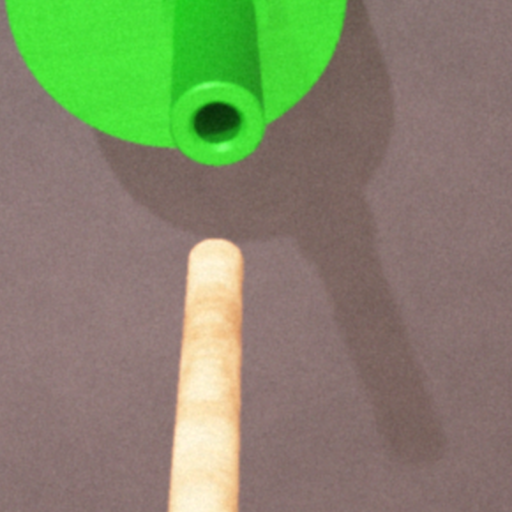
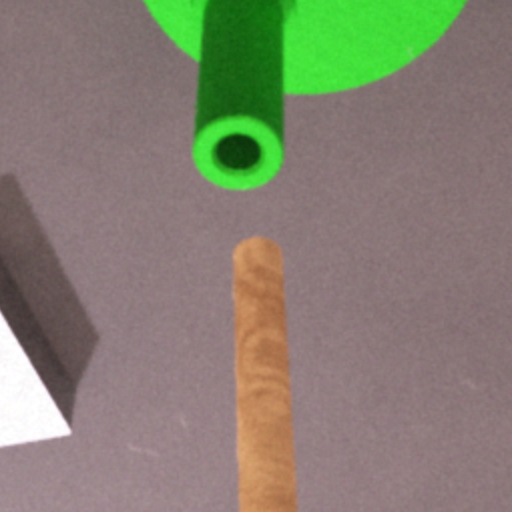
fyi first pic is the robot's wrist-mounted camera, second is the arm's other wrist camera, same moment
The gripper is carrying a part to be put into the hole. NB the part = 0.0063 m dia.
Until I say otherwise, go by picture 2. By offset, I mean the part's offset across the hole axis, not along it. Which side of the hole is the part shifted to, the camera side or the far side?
The camera side, 2.9 mm.
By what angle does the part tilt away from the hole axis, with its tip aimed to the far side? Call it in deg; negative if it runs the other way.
-1
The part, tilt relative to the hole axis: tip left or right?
left
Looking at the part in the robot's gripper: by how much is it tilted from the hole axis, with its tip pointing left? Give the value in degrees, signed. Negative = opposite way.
+2
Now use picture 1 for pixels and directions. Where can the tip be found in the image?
[216, 260]
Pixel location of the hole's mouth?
[217, 126]
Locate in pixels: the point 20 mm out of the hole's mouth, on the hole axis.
[219, 211]
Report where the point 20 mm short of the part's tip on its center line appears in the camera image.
[210, 379]
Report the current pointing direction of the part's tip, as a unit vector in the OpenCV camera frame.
[0.03, -0.57, 0.82]
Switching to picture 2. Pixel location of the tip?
[257, 255]
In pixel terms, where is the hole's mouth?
[238, 155]
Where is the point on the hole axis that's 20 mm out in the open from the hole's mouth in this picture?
[235, 248]
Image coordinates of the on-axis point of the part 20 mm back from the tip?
[262, 370]
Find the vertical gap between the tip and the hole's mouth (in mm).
24.4
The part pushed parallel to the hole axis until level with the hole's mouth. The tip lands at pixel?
[260, 139]
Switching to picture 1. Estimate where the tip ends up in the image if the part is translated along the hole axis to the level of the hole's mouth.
[214, 152]
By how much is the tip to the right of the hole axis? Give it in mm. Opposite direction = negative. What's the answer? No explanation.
-0.5
